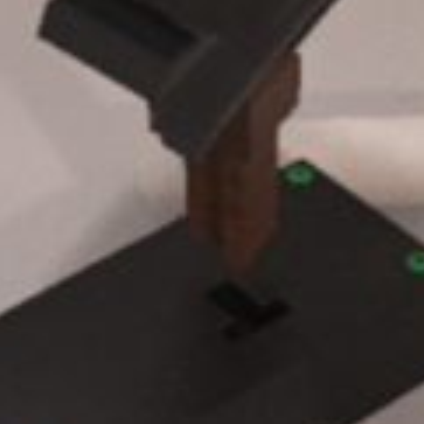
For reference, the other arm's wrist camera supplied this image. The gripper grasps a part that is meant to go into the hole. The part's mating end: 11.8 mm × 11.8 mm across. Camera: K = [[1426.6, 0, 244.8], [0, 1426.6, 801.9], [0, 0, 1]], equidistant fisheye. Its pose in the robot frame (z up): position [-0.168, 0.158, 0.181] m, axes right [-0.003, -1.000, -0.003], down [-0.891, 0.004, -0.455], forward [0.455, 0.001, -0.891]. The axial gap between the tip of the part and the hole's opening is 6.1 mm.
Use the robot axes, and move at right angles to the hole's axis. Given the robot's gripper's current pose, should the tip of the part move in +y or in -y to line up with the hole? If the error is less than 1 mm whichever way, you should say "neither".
-y
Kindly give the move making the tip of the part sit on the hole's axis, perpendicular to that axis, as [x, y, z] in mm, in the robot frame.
[-8.7, -2.0, 0.0]
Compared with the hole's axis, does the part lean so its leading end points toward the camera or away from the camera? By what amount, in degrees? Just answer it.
0.0°
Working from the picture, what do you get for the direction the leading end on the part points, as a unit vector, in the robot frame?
[0.00, 0.00, -1.00]
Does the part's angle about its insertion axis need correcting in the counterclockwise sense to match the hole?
No.
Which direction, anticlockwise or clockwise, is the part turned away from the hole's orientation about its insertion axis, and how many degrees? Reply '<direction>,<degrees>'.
anticlockwise,23.5
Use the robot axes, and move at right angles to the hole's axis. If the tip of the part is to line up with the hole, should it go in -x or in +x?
-x
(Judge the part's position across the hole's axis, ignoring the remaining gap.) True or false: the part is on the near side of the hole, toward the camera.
False
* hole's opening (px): [240, 304]
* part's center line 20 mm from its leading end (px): [225, 142]
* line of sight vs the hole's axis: 47.1°
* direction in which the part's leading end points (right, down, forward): [0.00, 0.45, 0.89]
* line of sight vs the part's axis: 49.6°
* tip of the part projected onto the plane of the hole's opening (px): [227, 268]
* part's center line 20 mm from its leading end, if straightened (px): [225, 142]
